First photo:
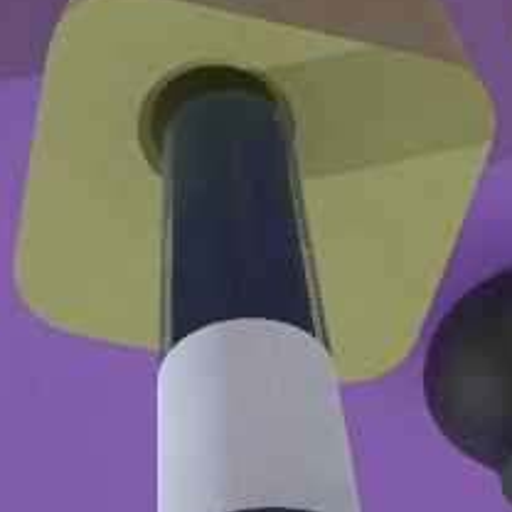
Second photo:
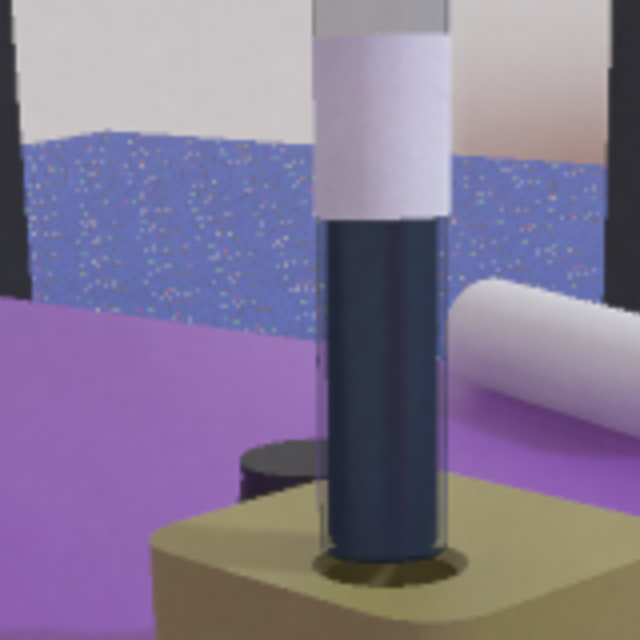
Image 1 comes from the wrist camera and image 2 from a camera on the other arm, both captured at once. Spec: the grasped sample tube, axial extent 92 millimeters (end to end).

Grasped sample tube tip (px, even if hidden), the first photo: (228, 141)
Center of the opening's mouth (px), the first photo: (216, 131)
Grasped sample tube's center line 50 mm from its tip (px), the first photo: (249, 413)
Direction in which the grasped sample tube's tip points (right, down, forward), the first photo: [-0.11, -0.43, 0.89]
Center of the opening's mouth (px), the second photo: (390, 563)
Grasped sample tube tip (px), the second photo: (383, 552)
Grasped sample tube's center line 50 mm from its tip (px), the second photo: (381, 183)
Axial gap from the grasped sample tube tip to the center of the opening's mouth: 1.0 mm
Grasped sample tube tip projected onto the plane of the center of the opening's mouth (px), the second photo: (383, 559)
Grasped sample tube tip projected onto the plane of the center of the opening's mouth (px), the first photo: (228, 138)
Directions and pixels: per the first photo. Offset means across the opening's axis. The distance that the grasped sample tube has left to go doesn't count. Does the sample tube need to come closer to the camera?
Yes.
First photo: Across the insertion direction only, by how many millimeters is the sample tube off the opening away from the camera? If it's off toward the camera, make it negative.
+1.0 mm
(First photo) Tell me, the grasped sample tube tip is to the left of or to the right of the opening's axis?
Right
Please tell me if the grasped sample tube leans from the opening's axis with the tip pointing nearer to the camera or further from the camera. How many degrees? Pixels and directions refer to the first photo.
Nearer, 5 deg
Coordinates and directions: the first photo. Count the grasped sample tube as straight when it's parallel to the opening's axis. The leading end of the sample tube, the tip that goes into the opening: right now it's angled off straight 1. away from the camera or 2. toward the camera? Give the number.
2
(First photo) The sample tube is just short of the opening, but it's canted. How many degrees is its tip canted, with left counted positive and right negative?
+3°
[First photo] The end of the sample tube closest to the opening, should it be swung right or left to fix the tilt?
It should be swung right.
